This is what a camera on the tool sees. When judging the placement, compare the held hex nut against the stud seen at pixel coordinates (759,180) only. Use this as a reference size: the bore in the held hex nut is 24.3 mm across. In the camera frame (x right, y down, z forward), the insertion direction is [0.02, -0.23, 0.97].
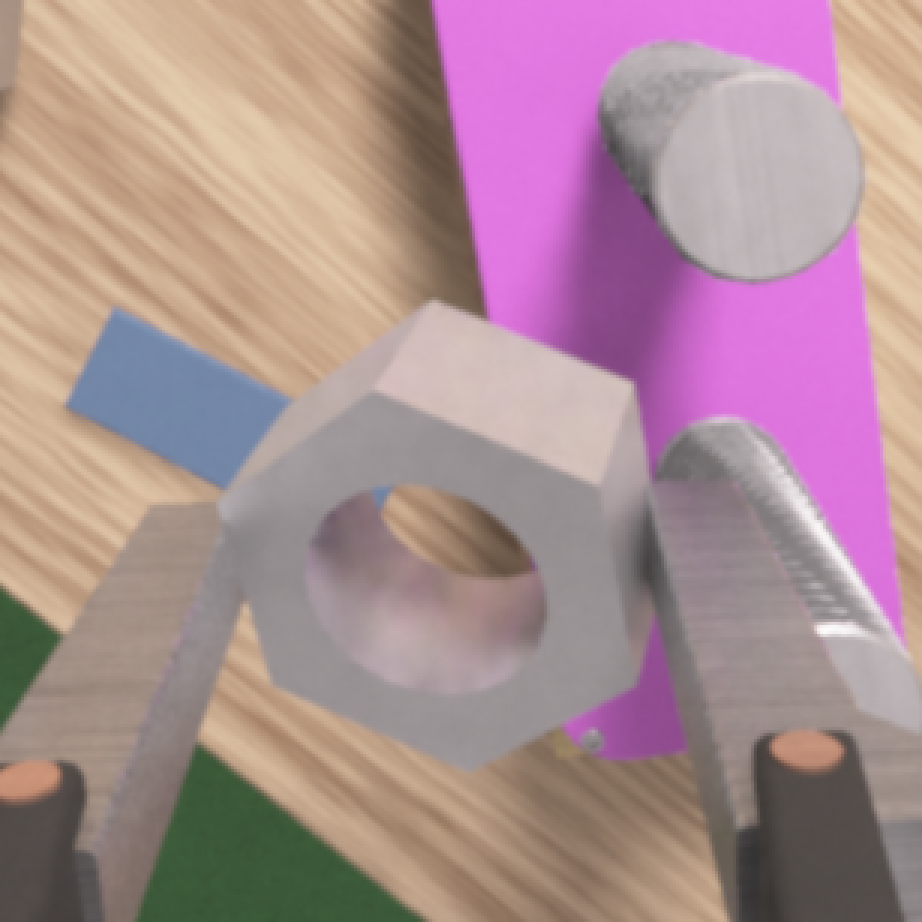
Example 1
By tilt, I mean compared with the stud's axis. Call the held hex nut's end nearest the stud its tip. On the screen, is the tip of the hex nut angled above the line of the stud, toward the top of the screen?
Yes
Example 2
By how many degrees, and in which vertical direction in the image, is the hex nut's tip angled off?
13° up
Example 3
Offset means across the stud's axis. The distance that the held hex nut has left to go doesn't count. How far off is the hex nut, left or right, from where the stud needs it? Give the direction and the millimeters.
30.6 mm left
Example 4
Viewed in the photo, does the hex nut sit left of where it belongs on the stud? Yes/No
Yes
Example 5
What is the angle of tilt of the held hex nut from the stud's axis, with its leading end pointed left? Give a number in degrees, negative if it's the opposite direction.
-14
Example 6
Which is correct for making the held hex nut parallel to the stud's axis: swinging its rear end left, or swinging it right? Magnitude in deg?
right, 14°
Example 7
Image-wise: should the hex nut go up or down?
Up
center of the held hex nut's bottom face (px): [475, 484]
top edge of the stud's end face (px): [763, 79]
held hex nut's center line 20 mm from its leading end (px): [425, 590]
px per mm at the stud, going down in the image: 9.2
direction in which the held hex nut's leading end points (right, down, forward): [0.26, -0.43, 0.86]
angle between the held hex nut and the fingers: 17°
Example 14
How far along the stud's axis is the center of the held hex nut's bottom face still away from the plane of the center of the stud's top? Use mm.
Unclear when looking along the axis: probably 0 to 17 mm. A look from the side would settle it.
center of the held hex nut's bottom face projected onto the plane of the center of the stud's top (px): [476, 461]
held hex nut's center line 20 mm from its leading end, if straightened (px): [473, 550]
